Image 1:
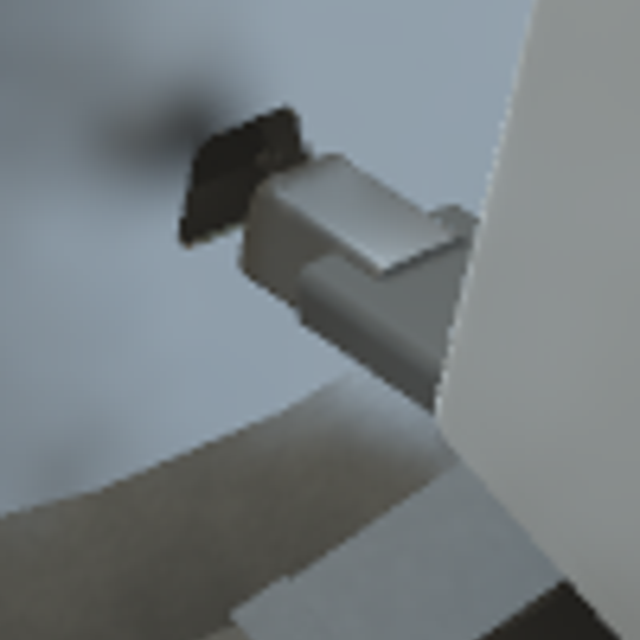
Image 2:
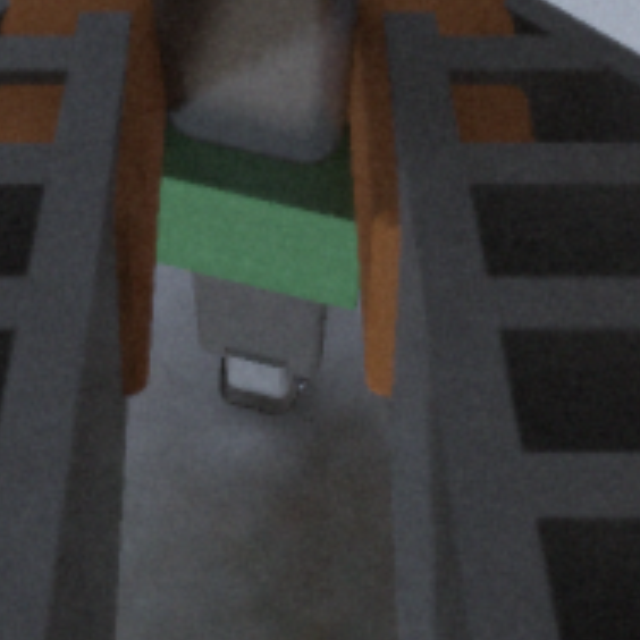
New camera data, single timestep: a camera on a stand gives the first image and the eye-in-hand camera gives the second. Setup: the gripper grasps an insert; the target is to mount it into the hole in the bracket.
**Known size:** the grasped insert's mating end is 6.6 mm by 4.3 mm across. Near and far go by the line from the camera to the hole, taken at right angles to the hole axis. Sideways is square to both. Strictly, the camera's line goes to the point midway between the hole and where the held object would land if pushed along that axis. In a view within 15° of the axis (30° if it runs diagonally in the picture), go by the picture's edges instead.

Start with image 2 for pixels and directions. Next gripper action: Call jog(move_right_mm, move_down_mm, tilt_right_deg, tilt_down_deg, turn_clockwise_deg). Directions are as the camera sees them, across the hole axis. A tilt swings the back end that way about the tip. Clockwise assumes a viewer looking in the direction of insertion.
jog(-0.1, -0.2, 0, 0, 0)
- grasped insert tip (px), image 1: (296,206)
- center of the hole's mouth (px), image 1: (248,173)
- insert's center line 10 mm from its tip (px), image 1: (439,305)
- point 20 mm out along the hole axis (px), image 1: (535,372)
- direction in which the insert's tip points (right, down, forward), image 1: [-0.65, -0.43, 0.62]
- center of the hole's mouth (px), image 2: (260,376)
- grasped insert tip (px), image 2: (262,366)
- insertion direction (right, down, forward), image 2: [0.00, 0.49, 0.87]
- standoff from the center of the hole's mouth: 0.36 cm
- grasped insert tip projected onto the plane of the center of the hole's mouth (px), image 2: (262,378)
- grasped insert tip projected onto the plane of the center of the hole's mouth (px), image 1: (245,171)
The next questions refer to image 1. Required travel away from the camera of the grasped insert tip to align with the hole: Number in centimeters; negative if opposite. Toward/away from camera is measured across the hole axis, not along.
+0.02
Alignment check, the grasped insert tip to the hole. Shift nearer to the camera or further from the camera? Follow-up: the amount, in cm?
further, 0.02 cm
